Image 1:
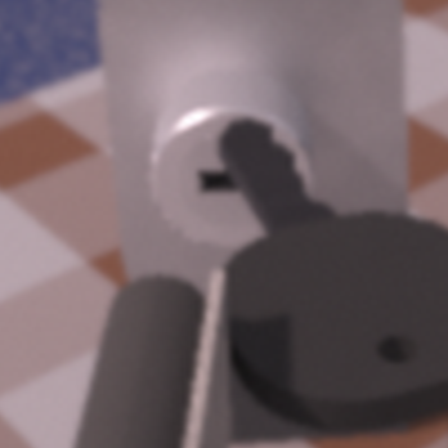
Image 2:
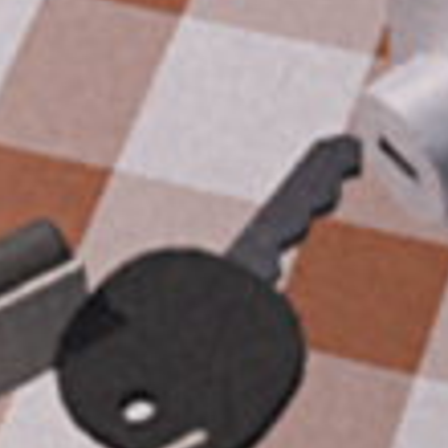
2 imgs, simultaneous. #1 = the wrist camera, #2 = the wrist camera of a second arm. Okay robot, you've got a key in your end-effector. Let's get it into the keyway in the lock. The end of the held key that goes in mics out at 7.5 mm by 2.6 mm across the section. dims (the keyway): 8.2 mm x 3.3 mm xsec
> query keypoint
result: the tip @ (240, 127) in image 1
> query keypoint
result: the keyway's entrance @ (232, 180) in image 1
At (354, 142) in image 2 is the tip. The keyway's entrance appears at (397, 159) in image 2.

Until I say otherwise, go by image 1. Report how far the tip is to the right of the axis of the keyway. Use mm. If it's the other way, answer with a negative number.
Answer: 1
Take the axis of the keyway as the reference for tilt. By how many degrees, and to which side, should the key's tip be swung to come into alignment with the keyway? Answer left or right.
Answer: 20 degrees, right
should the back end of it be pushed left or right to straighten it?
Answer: left
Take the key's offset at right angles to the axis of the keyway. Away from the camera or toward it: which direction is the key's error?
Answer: Toward the camera.
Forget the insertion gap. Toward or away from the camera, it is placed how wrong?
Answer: Too much toward the camera
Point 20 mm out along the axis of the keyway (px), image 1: (229, 275)
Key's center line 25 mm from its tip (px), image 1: (319, 247)
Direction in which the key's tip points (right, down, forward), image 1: [-0.39, -0.36, 0.85]
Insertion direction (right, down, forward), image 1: [-0.06, -0.36, 0.93]
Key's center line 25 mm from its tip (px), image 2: (237, 288)
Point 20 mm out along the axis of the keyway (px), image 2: (269, 238)
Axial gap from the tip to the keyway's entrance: 8 mm
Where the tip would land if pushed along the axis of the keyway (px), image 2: (403, 112)
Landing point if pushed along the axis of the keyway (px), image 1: (241, 96)
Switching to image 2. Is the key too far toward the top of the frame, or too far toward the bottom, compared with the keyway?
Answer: Too far toward the top
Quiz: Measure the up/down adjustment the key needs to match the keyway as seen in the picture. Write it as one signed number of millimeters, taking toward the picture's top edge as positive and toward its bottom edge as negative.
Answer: -5 mm
